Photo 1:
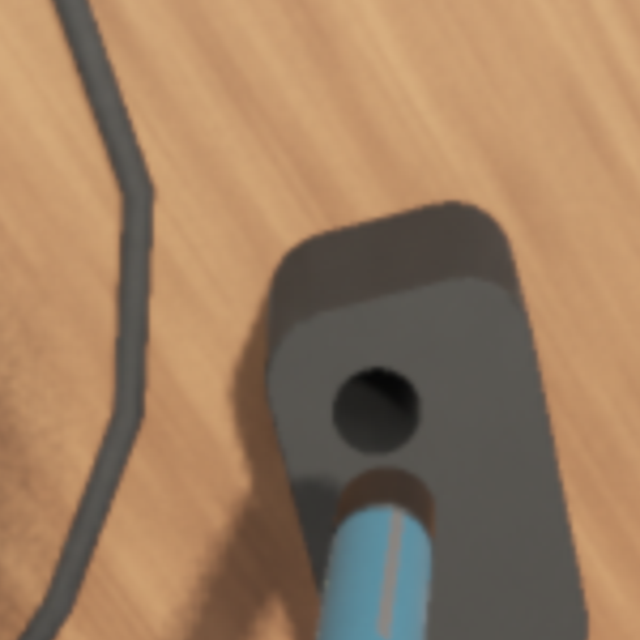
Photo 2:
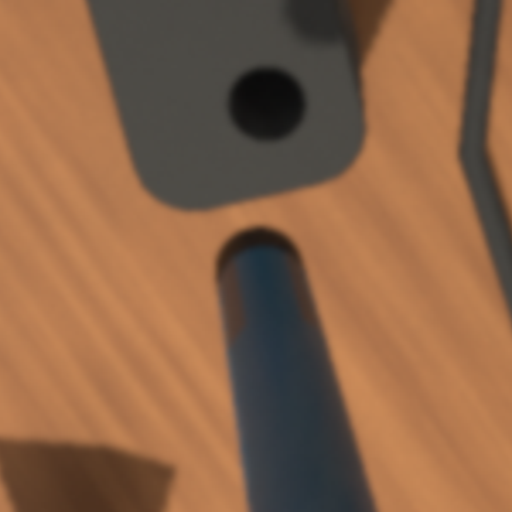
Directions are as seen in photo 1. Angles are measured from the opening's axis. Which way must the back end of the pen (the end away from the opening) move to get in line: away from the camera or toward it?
Toward it
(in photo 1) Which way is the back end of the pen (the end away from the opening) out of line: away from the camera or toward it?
Away from the camera
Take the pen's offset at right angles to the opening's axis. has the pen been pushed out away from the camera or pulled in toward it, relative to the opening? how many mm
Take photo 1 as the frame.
pulled in toward the camera, 4 mm
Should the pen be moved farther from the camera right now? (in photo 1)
Yes
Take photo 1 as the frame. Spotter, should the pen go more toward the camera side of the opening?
No
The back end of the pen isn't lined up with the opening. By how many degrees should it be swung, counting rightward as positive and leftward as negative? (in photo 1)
+5.3°
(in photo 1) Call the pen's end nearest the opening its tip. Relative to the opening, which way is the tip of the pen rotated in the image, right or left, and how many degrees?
Right, 5.3 degrees
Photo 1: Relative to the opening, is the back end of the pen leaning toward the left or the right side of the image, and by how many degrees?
Toward the left side, 5.3 degrees
